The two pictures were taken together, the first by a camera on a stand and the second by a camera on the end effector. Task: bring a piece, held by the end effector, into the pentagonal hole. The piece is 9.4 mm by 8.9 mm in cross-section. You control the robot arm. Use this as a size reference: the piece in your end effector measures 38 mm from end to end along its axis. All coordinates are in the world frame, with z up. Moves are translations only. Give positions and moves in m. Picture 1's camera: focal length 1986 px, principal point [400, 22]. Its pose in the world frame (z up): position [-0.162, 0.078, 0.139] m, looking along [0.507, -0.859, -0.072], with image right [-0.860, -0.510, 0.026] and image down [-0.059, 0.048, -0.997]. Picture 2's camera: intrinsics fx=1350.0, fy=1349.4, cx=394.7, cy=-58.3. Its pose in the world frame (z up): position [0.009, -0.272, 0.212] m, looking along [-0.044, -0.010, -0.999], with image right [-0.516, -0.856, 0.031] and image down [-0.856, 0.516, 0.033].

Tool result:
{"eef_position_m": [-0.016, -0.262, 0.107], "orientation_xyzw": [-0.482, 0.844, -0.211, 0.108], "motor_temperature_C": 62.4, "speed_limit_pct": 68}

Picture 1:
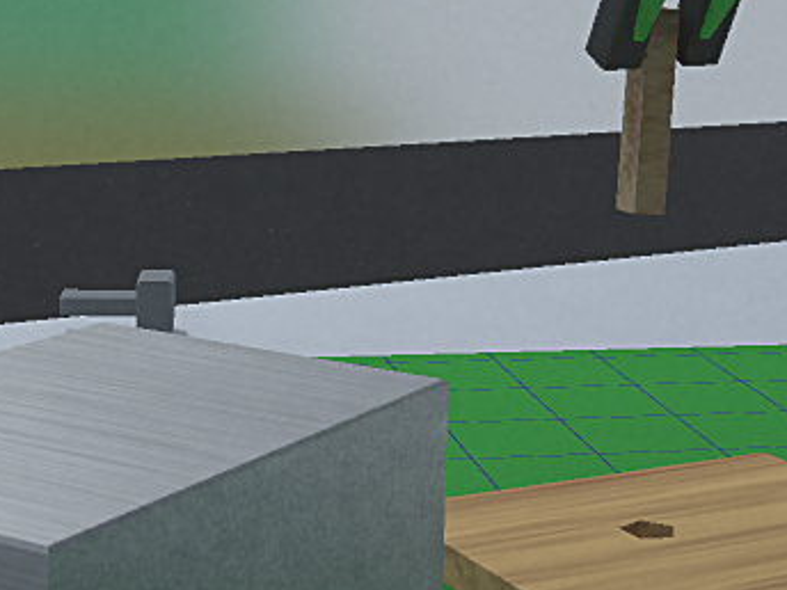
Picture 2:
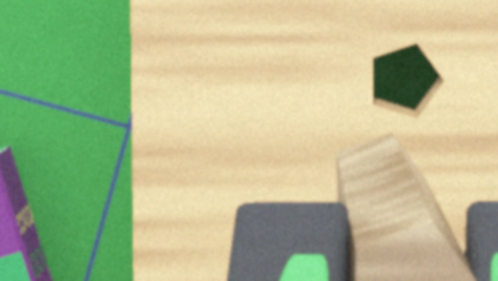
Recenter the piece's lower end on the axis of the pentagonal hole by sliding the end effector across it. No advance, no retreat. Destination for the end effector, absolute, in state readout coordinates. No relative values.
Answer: [-0.017, -0.267, 0.107]

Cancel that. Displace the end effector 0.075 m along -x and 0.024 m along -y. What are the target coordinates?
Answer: [-0.091, -0.286, 0.107]
